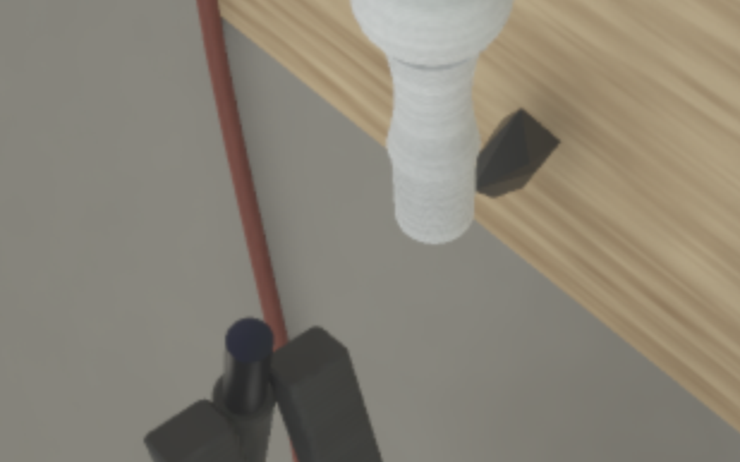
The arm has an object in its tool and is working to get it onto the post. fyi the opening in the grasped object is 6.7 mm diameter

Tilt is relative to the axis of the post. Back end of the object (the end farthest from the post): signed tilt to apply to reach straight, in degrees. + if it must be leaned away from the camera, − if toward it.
-2°
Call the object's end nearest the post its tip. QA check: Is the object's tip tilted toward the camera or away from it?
The tip is tilted 2° toward the camera.
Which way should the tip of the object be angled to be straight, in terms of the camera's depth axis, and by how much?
Away from the camera, 2°
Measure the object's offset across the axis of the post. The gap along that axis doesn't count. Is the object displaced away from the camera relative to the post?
Yes
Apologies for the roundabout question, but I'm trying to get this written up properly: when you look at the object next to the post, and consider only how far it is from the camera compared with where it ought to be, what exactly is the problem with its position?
It's too far from the camera
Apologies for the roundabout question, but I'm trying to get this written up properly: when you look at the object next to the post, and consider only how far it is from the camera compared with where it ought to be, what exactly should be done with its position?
Move it closer to the camera
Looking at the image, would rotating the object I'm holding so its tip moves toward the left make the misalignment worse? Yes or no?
No
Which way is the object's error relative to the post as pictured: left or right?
Right
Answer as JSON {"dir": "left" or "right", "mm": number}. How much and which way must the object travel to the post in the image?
{"dir": "left", "mm": 19.5}
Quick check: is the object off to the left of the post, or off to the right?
It's off to the right.
